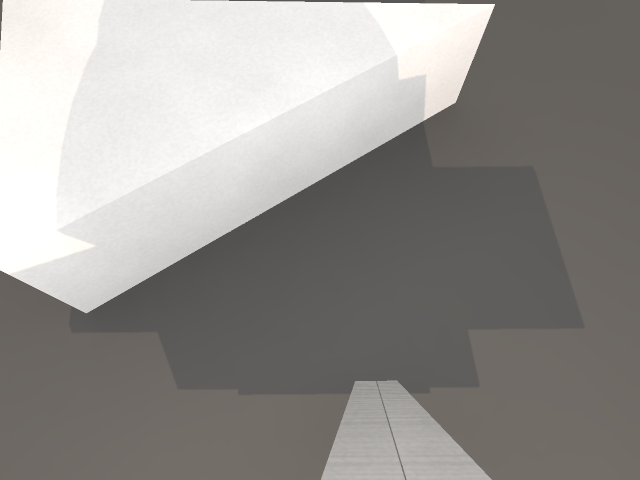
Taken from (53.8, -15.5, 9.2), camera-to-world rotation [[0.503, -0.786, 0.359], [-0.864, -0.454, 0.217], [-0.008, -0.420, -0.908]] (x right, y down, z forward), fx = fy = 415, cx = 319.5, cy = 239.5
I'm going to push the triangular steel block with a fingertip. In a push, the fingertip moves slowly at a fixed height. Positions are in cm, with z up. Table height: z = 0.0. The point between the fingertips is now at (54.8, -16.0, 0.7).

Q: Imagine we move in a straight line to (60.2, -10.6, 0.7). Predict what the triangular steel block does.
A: It slides, and turns counterclockwise by about 30° (seen from above).

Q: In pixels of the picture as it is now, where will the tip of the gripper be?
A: (284, 103)

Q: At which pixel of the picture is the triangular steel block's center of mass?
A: (198, 121)
